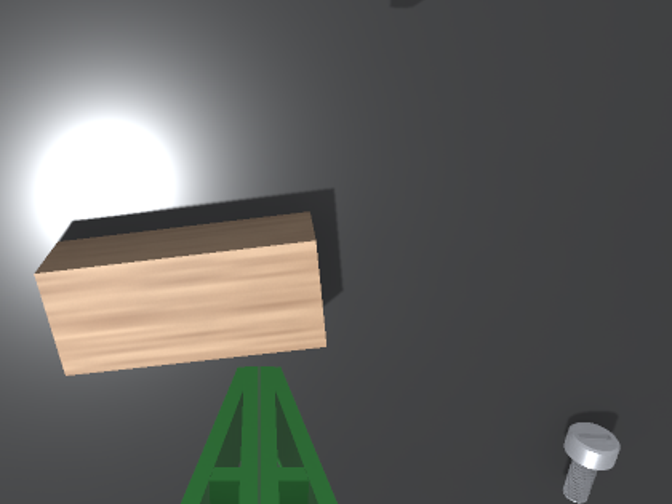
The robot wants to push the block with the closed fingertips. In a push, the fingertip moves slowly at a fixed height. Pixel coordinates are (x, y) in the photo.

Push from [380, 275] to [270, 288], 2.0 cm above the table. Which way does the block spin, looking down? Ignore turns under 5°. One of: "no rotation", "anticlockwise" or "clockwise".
no rotation
